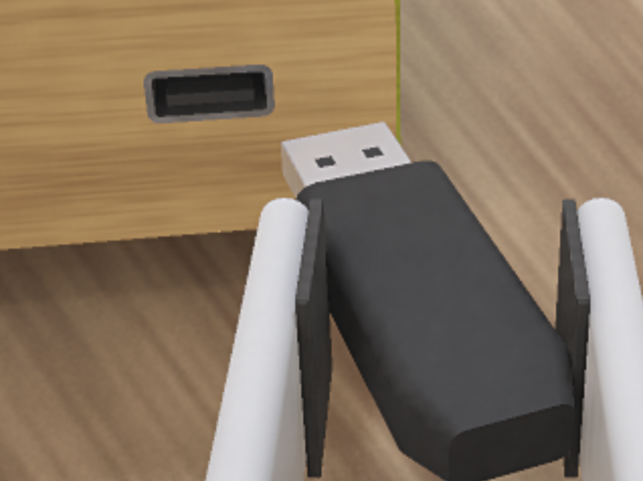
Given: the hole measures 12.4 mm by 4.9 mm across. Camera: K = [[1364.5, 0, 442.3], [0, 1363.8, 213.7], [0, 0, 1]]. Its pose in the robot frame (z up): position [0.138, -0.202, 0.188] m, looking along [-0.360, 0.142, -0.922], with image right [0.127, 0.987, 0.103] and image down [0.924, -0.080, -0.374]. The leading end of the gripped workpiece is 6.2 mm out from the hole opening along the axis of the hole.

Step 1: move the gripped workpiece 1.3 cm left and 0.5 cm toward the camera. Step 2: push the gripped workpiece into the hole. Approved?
Not yet. Tilt the gripped workpiece's rear end 12° left and 2° toward the camera, pivoting on its leading end. Then make that move, and push it straight in.
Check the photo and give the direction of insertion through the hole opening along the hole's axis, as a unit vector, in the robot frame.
[-0.83, 0.00, -0.56]
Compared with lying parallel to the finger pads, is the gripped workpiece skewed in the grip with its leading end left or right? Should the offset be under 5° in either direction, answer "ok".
Left
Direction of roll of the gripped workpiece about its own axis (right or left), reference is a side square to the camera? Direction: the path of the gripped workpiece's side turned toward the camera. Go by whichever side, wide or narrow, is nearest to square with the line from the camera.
Right
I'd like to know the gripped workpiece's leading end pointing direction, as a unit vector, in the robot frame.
[-0.82, -0.21, -0.53]
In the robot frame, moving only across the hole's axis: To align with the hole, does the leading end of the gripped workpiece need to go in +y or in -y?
-y
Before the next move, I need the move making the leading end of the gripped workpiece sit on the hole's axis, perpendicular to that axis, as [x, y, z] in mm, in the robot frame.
[-2.5, -13.0, 3.6]
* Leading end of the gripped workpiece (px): [333, 147]
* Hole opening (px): [210, 94]
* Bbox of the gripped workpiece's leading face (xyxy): [279, 120, 385, 175]
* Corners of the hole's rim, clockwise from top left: [150, 78], [264, 70], [267, 109], [155, 117]
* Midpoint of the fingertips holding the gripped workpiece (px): [442, 285]
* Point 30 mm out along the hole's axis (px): [217, 248]
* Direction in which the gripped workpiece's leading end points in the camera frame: [-0.36, -0.54, 0.76]
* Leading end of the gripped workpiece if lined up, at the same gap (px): [211, 121]
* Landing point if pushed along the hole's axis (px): [328, 120]
